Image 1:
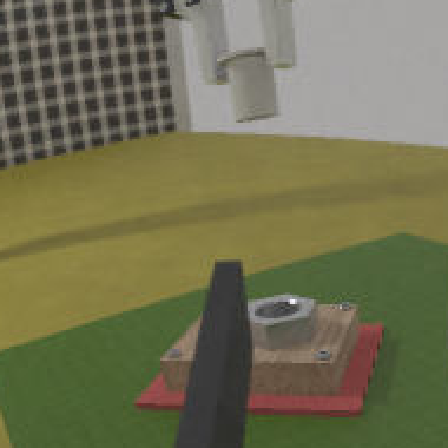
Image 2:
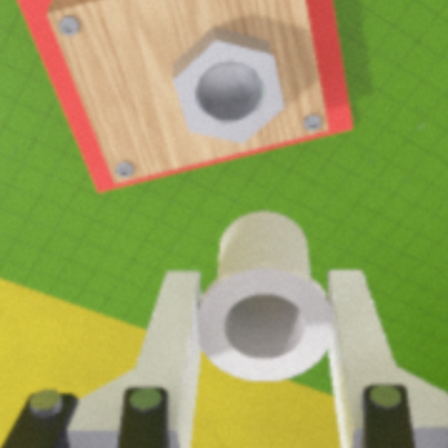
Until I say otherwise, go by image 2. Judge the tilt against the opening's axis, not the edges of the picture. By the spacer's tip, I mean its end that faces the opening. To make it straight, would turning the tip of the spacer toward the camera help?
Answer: Yes

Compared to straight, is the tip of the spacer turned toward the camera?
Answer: No

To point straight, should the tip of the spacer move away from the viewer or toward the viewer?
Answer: toward

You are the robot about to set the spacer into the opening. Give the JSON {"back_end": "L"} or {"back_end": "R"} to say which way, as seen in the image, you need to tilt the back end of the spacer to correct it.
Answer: {"back_end": "R"}

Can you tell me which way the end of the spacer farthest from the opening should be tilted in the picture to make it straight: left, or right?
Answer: Right

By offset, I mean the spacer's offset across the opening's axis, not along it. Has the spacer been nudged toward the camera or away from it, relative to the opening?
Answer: Toward it

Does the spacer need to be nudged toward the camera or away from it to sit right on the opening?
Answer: Away from it

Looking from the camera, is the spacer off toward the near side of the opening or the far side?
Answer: Near side
